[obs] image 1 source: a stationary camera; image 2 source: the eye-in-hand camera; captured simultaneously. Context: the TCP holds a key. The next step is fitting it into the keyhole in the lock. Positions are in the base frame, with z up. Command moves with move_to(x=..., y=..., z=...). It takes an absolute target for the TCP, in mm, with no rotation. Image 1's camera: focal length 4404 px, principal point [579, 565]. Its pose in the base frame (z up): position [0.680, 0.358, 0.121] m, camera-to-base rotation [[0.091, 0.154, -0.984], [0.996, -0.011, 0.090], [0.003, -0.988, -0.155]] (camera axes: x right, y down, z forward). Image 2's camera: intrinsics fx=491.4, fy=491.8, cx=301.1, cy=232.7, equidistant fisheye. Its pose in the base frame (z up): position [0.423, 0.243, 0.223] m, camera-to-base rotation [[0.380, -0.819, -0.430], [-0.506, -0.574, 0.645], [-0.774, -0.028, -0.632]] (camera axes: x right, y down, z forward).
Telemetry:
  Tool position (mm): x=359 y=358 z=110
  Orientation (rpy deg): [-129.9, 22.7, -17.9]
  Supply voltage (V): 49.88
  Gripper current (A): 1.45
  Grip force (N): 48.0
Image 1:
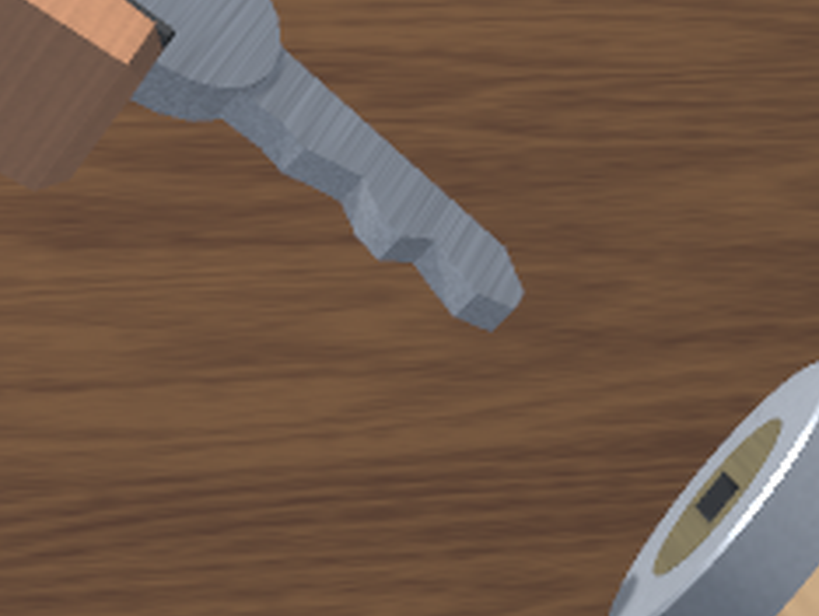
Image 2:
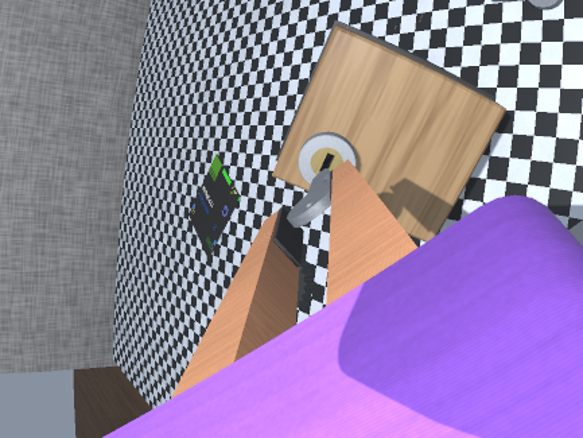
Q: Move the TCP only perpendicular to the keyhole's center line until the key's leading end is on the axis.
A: move_to(x=357, y=357, z=109)
